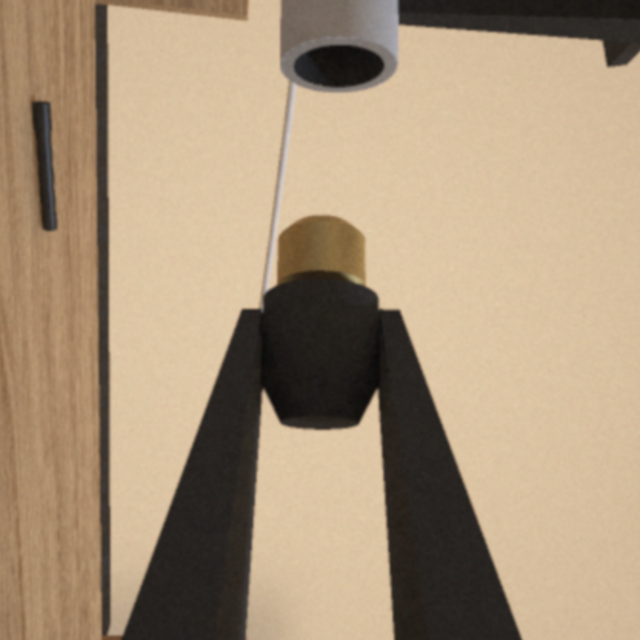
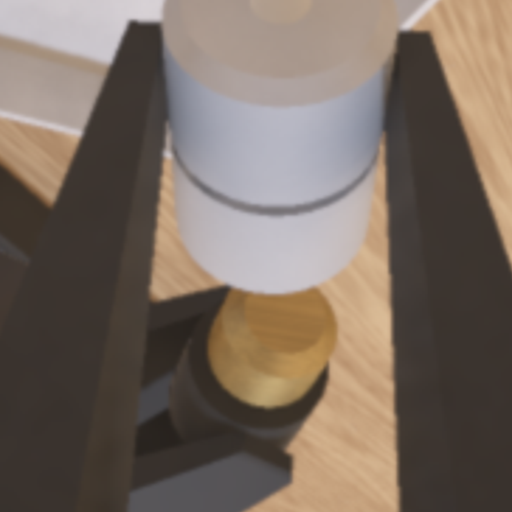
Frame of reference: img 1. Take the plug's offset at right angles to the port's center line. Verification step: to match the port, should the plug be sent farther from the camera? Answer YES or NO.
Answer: NO

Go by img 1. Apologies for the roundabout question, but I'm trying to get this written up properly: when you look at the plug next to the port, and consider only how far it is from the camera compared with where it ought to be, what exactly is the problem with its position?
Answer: It's too far from the camera

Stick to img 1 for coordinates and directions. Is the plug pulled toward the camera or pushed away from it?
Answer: pushed

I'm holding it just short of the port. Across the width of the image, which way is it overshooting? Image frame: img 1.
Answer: To the left.

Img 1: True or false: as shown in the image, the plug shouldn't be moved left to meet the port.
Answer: True

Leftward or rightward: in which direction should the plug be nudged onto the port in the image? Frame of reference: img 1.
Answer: Rightward

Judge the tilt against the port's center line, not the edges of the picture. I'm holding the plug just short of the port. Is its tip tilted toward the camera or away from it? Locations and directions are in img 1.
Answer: Away from the camera.
